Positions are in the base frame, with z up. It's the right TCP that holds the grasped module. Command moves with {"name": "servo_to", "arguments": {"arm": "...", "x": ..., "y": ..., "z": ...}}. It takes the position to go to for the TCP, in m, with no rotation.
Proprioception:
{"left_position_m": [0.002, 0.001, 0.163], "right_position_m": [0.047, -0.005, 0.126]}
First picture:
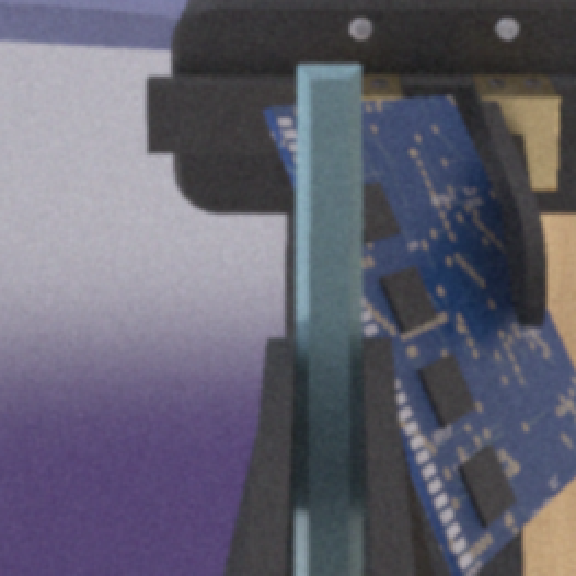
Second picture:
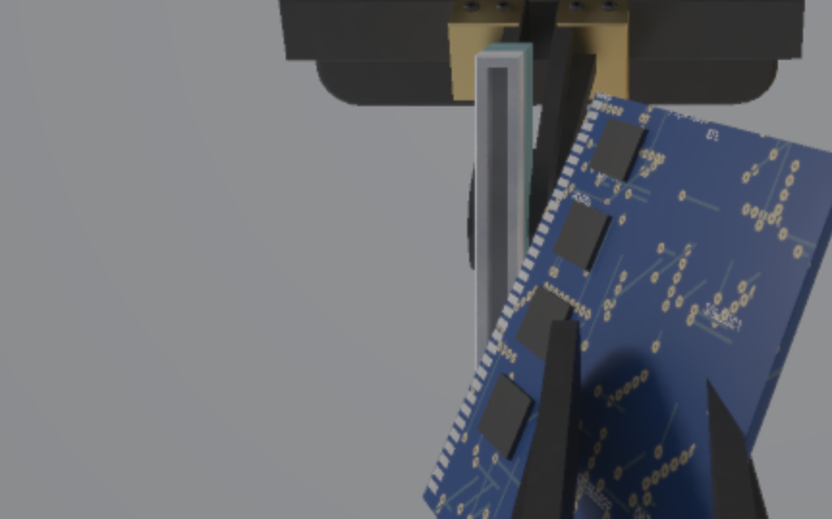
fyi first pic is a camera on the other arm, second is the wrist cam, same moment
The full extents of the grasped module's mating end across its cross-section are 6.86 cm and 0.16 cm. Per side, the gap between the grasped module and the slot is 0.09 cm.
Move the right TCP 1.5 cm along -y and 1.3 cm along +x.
{"name": "servo_to", "arguments": {"arm": "right", "x": 0.060, "y": -0.020, "z": 0.126}}
